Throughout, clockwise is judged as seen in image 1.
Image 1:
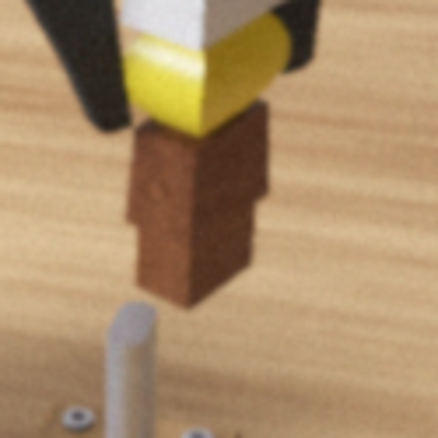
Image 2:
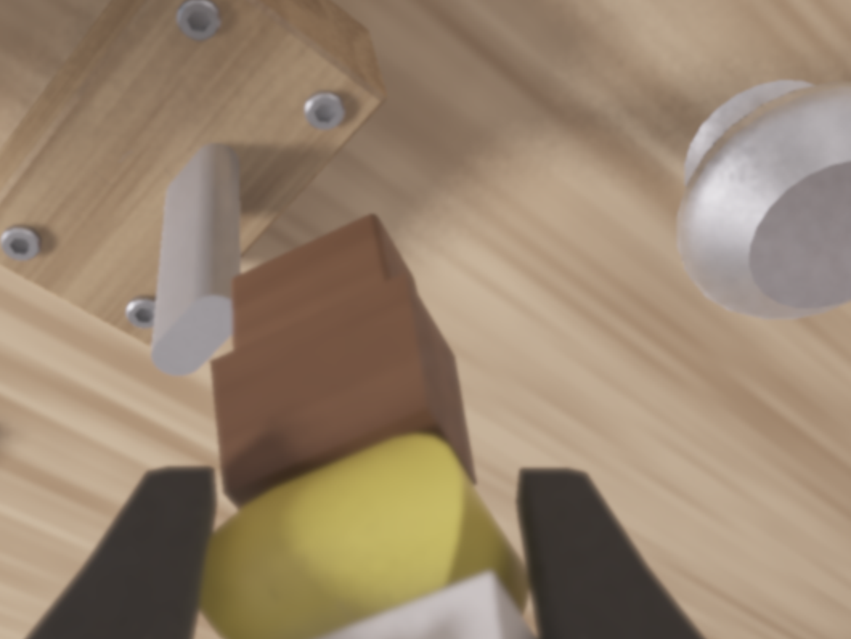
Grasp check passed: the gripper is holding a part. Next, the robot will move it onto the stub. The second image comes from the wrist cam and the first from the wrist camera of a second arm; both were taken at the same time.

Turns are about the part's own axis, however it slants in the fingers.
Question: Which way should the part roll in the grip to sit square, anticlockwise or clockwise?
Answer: clockwise
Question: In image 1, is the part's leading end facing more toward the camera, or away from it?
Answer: away
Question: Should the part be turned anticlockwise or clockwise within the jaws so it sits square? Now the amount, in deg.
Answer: 26 deg clockwise
